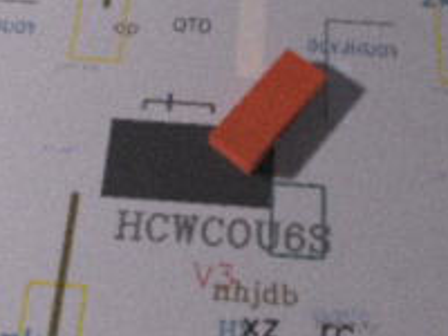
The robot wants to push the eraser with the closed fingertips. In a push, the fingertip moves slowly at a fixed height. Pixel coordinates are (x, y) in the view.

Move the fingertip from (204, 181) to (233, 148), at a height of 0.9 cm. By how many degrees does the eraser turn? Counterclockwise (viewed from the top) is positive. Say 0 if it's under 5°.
0
